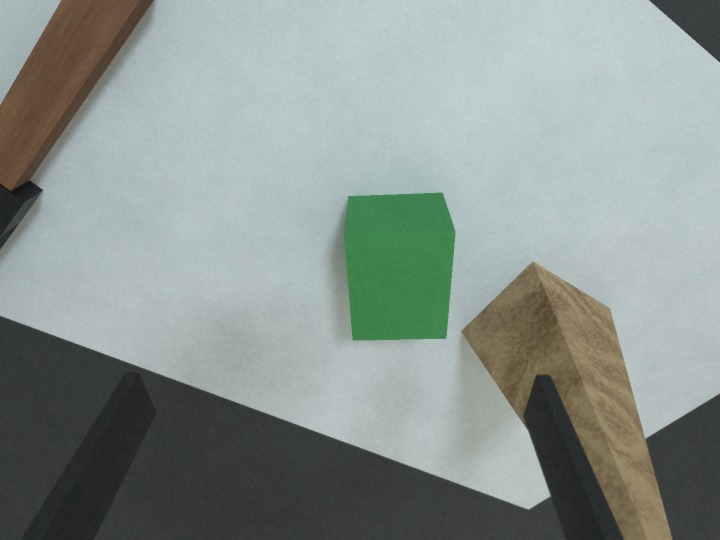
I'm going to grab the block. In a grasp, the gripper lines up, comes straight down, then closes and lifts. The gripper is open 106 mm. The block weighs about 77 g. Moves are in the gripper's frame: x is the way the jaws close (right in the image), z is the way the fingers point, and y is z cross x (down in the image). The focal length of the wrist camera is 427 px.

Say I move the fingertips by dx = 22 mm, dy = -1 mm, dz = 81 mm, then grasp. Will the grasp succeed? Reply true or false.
true

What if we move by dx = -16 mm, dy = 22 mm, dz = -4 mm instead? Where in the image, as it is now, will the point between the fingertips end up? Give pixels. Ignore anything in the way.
[287, 449]

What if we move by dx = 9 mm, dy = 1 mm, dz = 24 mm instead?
[368, 336]

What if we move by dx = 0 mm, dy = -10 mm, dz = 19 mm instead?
[339, 320]

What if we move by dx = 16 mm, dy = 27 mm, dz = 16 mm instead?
[388, 408]

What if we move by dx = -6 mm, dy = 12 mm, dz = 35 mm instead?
[328, 336]

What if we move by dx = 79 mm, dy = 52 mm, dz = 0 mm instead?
[574, 494]

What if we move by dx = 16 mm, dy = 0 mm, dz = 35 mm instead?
[388, 311]

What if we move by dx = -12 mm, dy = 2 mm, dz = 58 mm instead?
[316, 279]
